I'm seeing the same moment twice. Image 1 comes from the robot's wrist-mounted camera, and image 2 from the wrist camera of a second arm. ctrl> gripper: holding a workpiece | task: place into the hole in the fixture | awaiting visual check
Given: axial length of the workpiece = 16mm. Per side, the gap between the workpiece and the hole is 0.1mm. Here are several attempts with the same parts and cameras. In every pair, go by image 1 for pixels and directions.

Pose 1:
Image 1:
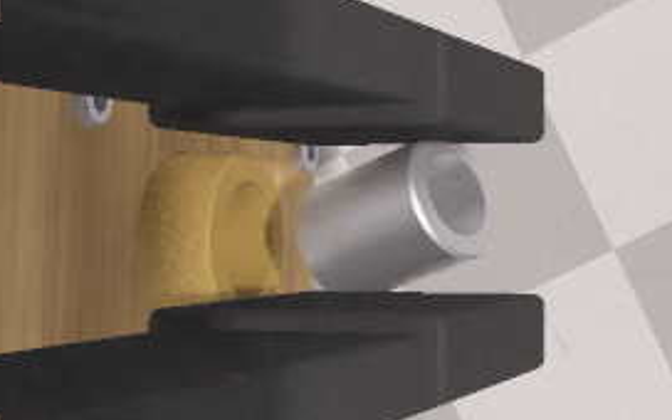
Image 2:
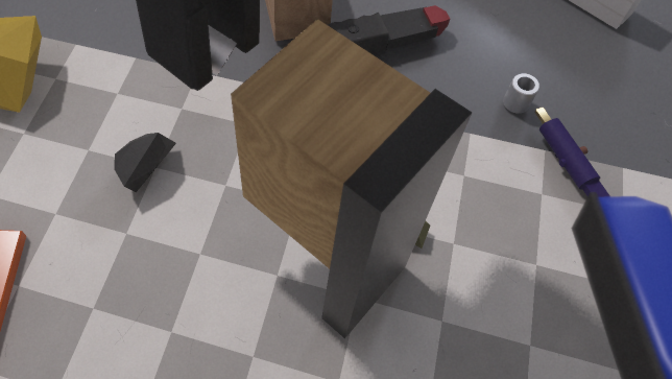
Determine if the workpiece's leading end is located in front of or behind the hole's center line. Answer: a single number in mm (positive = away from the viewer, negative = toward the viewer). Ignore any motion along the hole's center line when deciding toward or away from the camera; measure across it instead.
-6.2
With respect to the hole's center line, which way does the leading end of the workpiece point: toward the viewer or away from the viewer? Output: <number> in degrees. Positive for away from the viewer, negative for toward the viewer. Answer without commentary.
23
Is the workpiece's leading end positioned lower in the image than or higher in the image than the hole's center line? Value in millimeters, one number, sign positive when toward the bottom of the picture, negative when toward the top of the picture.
0.1
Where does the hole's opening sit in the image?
(248,240)
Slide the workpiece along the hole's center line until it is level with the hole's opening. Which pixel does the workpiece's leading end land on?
(223,241)

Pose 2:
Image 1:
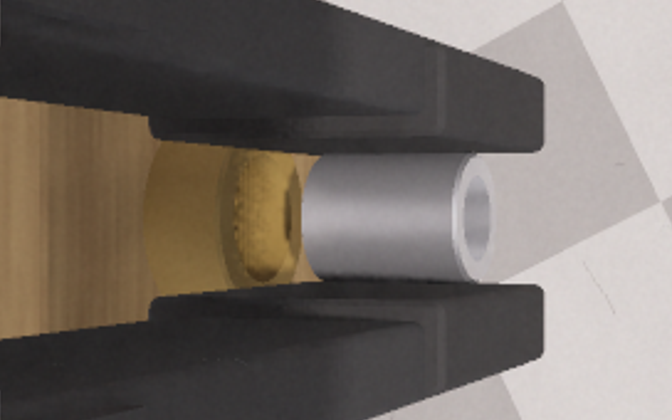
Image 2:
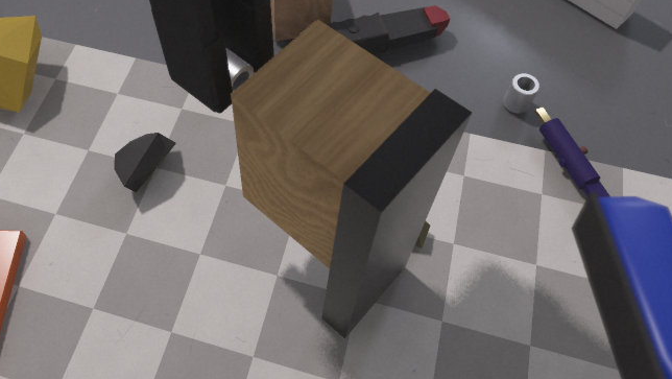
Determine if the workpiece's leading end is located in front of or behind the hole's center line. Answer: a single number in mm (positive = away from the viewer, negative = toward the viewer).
0.0
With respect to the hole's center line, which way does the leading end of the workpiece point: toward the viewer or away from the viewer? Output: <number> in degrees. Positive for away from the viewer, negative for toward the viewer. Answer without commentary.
0
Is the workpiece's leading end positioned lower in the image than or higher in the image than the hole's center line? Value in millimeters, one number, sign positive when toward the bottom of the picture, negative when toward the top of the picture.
0.0
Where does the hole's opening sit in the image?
(263,218)
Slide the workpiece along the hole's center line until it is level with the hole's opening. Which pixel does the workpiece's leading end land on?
(263,218)
